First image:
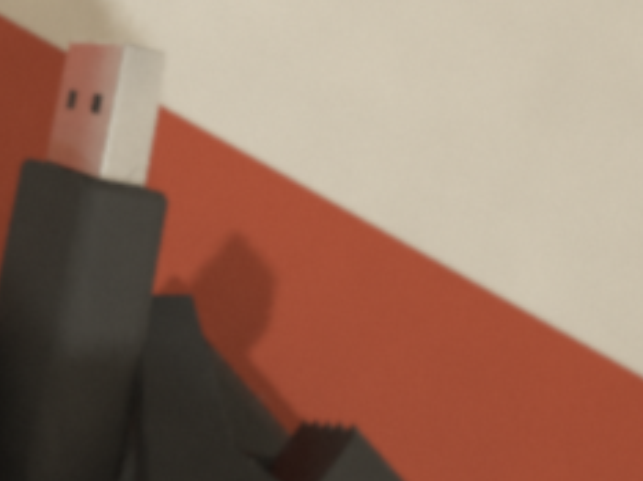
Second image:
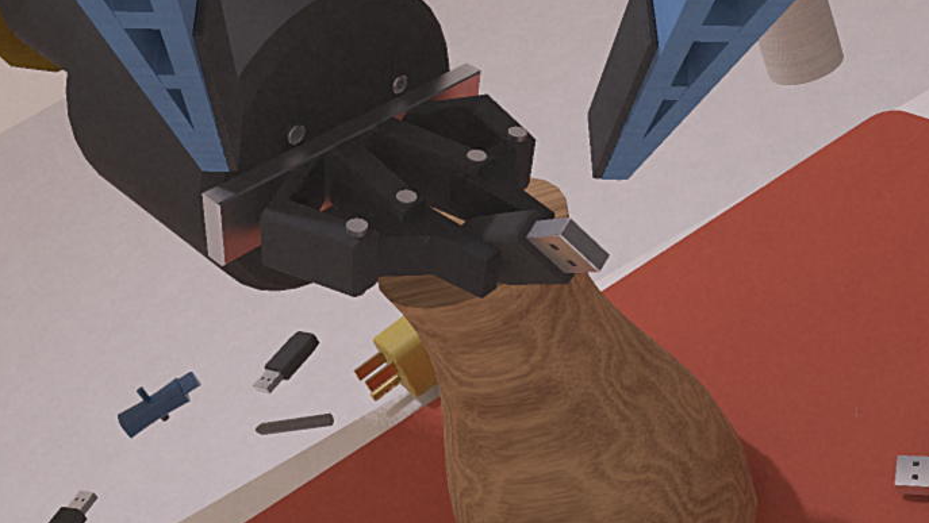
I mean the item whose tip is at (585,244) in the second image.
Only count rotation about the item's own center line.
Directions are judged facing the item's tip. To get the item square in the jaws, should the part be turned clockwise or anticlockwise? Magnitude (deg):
Clockwise, 25 deg
